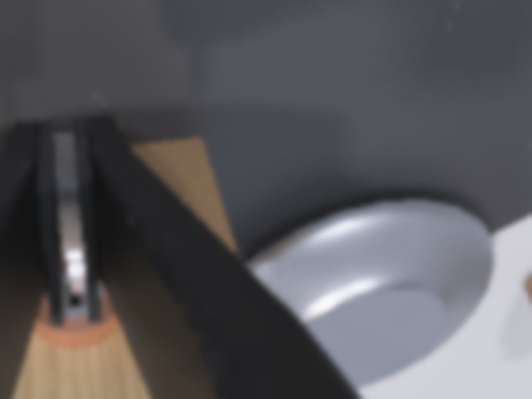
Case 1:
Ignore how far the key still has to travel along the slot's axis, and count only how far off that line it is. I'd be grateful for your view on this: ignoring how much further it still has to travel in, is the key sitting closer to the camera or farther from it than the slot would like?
closer
